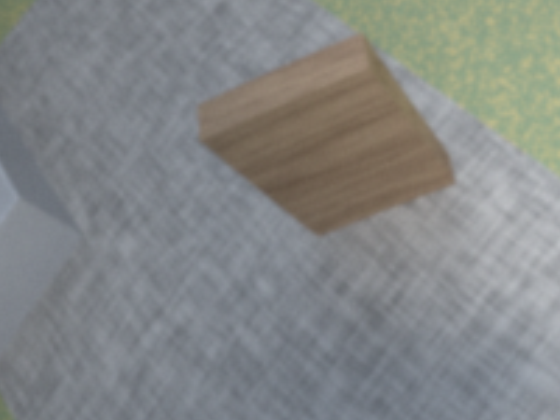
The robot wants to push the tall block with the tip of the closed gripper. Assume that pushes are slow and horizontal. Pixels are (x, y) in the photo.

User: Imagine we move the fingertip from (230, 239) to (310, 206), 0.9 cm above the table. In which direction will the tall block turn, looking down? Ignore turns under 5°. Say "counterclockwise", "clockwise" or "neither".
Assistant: neither
